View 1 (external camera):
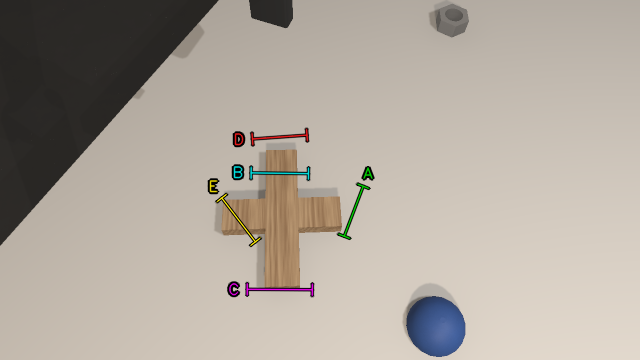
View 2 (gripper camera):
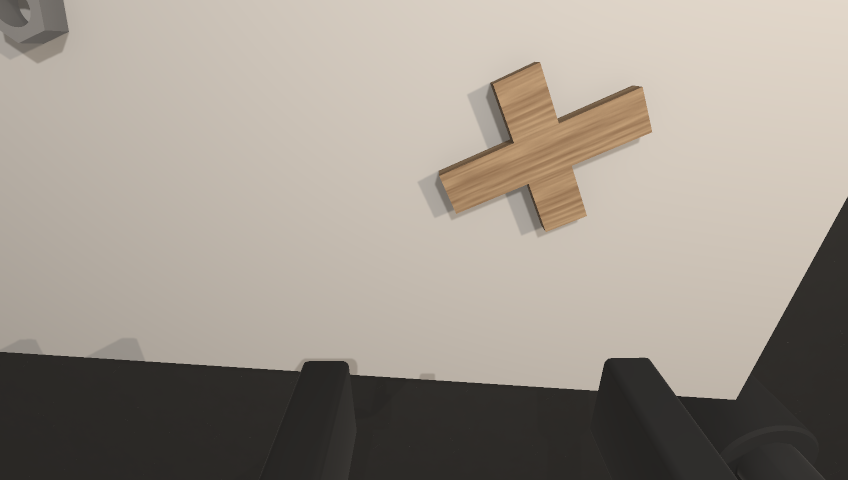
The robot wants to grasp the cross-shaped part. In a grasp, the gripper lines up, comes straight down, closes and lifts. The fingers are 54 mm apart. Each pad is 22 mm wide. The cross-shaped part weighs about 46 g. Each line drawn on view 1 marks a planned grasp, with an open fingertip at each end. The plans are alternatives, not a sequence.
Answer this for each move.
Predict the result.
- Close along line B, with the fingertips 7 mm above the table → It's held firmly, and lifts cleanly.
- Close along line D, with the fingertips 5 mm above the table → The fingers miss it, and close on air.
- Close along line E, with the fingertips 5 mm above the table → A finger hits the cross-shaped part on the way in.
